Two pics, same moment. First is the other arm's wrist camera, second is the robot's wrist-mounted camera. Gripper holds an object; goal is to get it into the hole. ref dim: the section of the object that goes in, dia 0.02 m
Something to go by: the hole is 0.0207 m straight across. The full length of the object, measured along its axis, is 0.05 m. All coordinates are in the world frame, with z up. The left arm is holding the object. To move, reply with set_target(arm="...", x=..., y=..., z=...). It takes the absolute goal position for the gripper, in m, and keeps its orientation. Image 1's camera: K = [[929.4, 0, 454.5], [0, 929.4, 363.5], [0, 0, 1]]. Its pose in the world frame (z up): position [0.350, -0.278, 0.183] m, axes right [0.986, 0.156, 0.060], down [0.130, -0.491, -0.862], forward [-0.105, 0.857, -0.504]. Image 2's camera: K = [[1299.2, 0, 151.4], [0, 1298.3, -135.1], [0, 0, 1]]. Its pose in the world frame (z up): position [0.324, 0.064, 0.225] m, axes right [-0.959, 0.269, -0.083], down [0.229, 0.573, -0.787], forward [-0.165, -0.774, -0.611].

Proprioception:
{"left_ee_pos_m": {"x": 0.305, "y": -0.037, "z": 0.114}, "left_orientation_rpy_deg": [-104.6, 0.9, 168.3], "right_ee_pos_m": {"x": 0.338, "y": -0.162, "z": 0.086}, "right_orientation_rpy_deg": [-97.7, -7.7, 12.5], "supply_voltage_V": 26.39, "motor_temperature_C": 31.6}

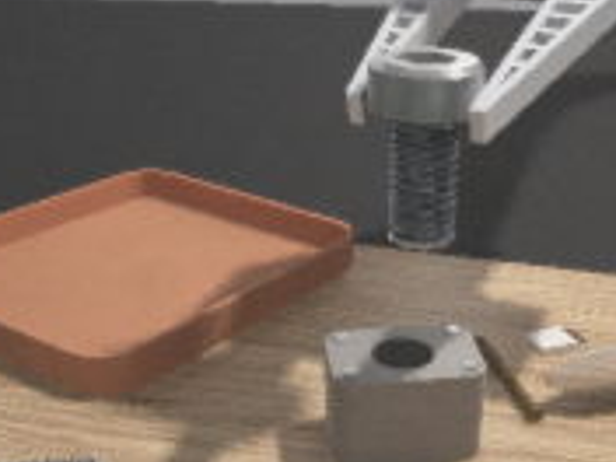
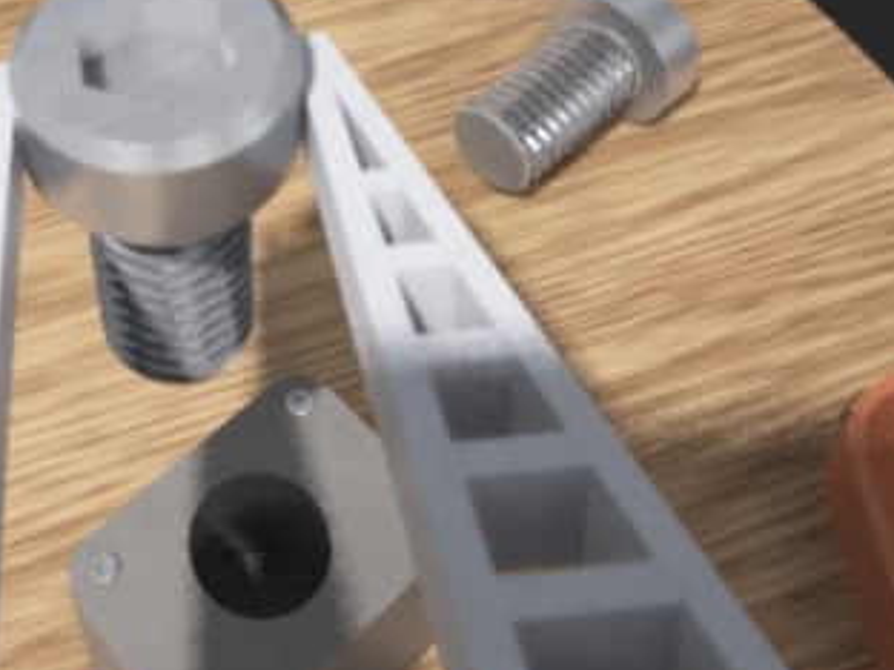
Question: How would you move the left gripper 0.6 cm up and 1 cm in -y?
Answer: set_target(arm="left", x=0.305, y=-0.047, z=0.120)
